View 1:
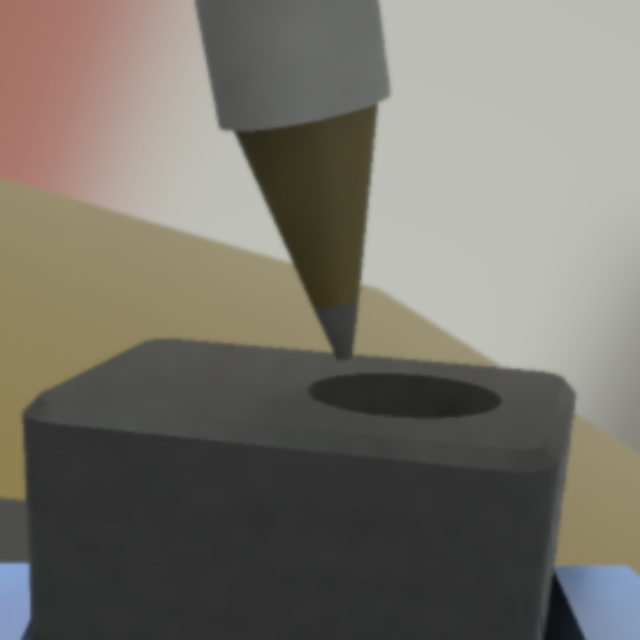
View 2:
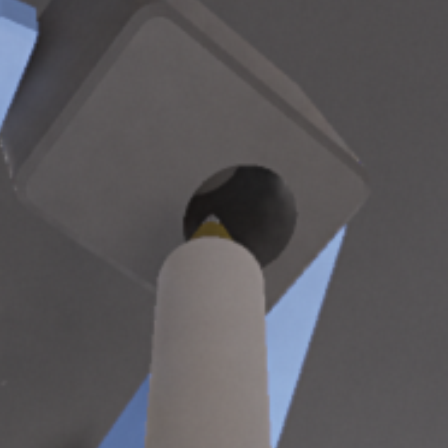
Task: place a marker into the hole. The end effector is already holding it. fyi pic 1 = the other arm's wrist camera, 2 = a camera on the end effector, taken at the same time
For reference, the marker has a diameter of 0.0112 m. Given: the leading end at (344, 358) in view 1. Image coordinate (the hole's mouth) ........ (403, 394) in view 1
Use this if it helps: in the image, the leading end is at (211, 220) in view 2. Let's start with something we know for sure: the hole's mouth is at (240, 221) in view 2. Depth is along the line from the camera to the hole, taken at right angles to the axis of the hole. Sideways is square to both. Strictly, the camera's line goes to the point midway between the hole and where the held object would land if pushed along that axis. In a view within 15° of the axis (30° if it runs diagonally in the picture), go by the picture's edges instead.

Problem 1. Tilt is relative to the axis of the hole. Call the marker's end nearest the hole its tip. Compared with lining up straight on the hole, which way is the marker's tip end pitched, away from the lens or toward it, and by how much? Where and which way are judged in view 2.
Away from the lens, 7°
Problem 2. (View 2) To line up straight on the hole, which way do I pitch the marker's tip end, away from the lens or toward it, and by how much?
Toward the lens, 7°
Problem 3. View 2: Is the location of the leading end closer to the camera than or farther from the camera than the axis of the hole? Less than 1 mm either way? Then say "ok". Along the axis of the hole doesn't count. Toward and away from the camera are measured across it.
Closer
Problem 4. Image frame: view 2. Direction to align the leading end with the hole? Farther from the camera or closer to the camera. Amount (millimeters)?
3.4 mm farther
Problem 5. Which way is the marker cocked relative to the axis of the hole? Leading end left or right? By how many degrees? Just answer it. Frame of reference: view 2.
12 degrees right
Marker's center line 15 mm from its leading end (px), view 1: (308, 135)
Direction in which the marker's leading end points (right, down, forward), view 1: [0.18, 0.86, 0.48]
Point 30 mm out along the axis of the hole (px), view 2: (313, 346)
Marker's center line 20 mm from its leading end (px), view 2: (210, 302)
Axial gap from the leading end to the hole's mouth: 2.5 mm
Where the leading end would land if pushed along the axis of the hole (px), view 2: (207, 211)
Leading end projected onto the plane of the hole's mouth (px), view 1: (342, 392)
